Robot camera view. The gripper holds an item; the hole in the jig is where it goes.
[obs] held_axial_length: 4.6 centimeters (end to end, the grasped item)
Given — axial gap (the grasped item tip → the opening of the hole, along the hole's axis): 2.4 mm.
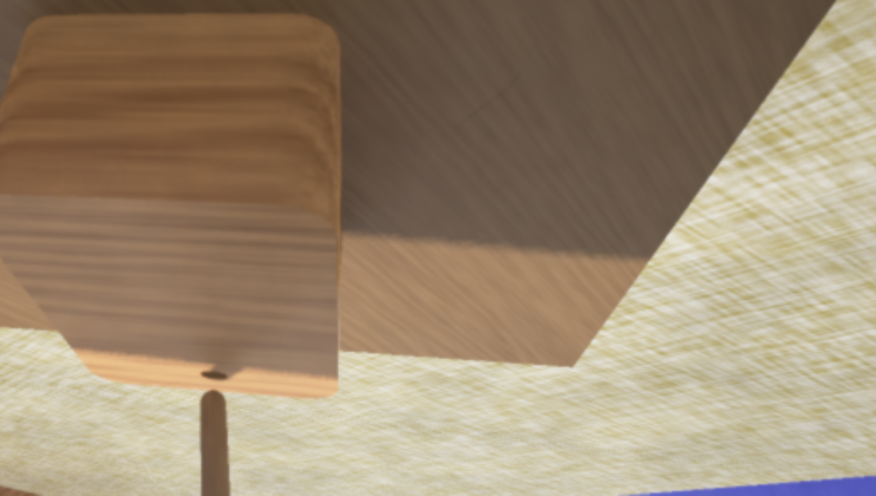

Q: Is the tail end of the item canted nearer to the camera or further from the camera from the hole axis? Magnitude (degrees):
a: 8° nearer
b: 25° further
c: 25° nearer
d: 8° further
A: c
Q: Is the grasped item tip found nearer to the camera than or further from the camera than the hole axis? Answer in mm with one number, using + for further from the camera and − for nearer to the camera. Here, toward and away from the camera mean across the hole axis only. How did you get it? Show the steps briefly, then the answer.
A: Tip at (212, 393), hole at (213, 375)
Gap along the axis ≈ 2.4 mm
Pushed straight in, it lands at (214, 377)
Its miss has a component of 1.8 px further from the camera
Scale that way ≈ 1.94 px/mm
Offset = 1.8 / 1.94 = 0.9 mm
Final answer: 0.9
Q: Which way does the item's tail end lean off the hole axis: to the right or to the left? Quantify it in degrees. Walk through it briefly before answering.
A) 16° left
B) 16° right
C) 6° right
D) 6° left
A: Tip at (212, 393)
10 mm back along its center line: (214, 450)
If it were straight, that would be at (205, 463)
The difference has a component of 7.8 px to the right
At about 6.9 px/mm, that's 7.8 / 6.9 = 1.1 mm
Its tail end leans asin(1.1 / 10) = 6° that way, so its tip points to the left
Final answer: C
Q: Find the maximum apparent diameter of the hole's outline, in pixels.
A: 28
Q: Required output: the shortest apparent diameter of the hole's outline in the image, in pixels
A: 8
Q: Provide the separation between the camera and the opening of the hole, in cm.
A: 12.8 cm
